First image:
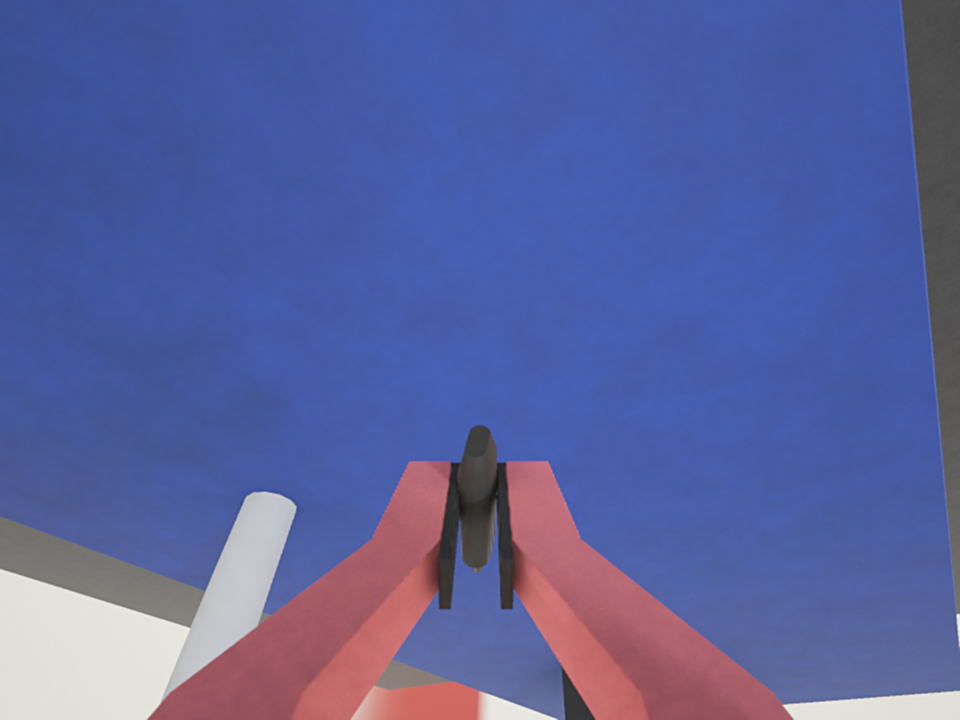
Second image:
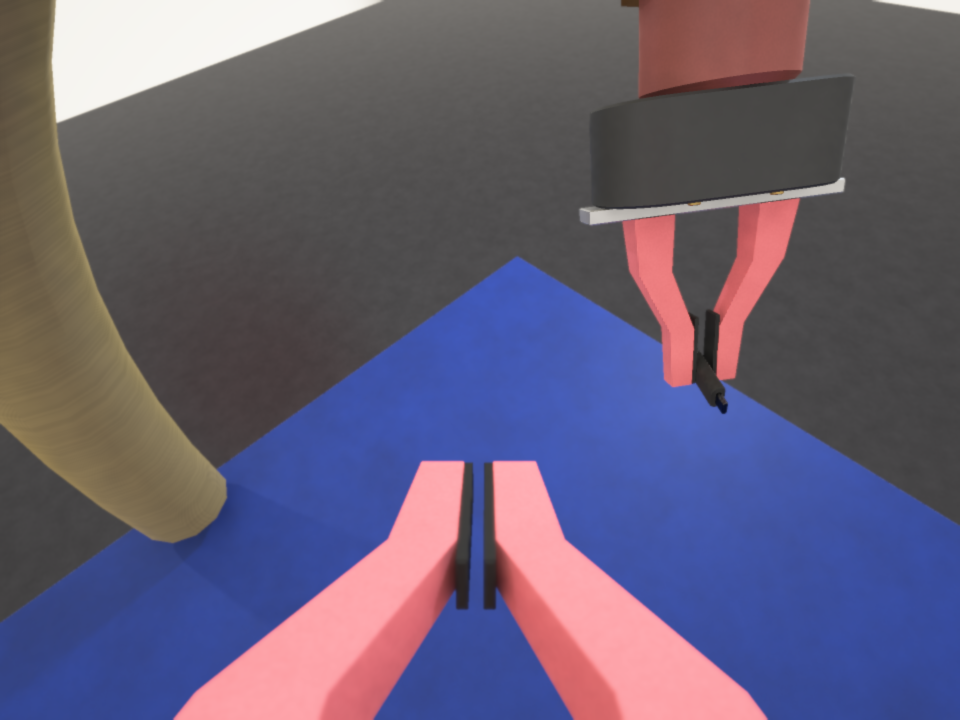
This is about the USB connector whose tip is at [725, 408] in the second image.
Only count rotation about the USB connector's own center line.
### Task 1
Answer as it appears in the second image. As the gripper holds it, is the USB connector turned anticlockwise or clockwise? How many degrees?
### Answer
anticlockwise, 10°
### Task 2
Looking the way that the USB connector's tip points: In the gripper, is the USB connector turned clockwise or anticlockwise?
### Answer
clockwise
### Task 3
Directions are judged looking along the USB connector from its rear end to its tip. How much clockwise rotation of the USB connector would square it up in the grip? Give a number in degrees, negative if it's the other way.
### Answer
-10
